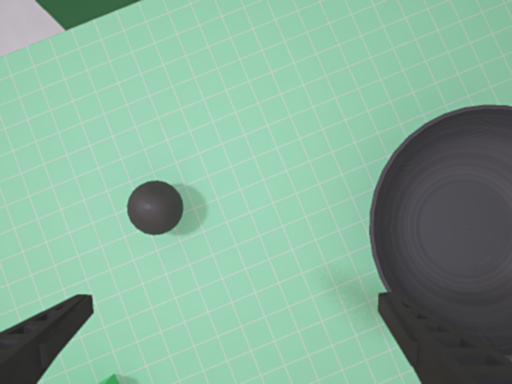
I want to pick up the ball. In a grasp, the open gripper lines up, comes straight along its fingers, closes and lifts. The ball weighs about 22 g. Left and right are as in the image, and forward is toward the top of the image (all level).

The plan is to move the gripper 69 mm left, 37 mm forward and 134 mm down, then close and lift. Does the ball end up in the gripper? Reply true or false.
false

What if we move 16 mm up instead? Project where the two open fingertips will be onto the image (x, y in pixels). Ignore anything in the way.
(73, 313) and (391, 311)

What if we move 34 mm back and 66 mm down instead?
(143, 344) and (342, 343)

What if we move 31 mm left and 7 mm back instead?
(10, 322) and (293, 321)

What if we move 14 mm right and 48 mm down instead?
(162, 284) and (377, 282)

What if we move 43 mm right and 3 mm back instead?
(209, 311) and (495, 309)

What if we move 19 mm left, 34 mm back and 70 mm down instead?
(110, 341) and (305, 340)

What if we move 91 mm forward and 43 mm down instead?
(135, 98) and (347, 96)
